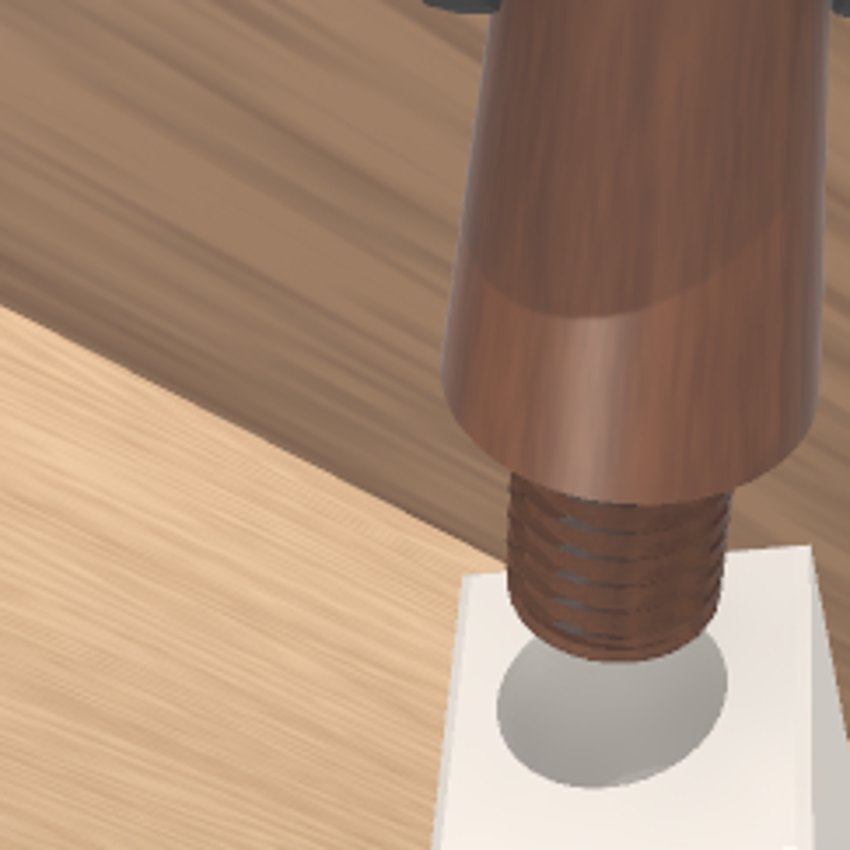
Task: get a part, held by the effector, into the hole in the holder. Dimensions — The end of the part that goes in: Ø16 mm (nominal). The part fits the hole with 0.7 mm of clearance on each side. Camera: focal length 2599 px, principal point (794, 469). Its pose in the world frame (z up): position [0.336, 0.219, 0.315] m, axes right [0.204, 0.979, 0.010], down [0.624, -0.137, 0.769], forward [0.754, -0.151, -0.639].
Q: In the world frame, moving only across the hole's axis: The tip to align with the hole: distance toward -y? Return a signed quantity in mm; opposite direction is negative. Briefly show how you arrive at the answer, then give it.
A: Move to the right ≈ -2.2 mm, along [0.09, 0.96, -0.25]
Move further from the camera ≈ -2.0 mm, along [0.04, -0.26, -0.97]
y: -2.2 × 0.96 + -2.0 × -0.26 = -1.6 mm
=> 1.6

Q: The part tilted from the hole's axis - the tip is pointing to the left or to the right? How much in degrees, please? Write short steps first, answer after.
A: Tip at (613, 588)
50 mm back along its center line: (662, 4)
If it were straight, that would be at (460, 35)
The difference has a component of 203.2 px to the right
At about 16.98 px/mm, that's 203.2 / 16.98 = 12.0 mm
Its rear end leans asin(12.0 / 50) = 14° that way, so its tip points to the left
=> left, 14°

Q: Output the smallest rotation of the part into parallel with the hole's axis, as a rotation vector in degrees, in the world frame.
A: [-1, 3, 13]

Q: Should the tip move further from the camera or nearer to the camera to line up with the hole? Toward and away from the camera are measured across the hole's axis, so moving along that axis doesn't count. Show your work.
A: Tip at (613, 588), hole at (611, 692)
Gap along the axis ≈ 8.8 mm
Pushed straight in, it lands at (634, 665)
Its miss has a component of 20.3 px further from the camera
Scale that way ≈ 10.26 px/mm
Offset = 20.3 / 10.26 = 2.0 mm
=> nearer

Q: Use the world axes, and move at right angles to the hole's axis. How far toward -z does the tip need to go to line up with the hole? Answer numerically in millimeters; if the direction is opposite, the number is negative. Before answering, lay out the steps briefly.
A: Move to the right ≈ -2.2 mm, along [0.09, 0.96, -0.25]
Move further from the camera ≈ -2.0 mm, along [0.04, -0.26, -0.97]
z: -2.2 × -0.25 + -2.0 × -0.97 = 2.5 mm
=> -2.5

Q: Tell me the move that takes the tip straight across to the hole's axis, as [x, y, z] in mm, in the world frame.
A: [-0.3, -1.6, 2.5]

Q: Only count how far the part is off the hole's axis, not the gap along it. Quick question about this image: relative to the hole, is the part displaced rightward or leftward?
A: It's displaced rightward.

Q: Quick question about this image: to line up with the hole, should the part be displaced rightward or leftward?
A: It should be displaced leftward.

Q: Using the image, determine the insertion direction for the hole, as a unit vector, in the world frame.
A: [1.00, -0.08, 0.06]
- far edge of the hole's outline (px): (588, 609)
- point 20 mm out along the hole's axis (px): (559, 512)
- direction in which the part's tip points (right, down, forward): [-0.11, 0.72, 0.68]
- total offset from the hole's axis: 3.0 mm
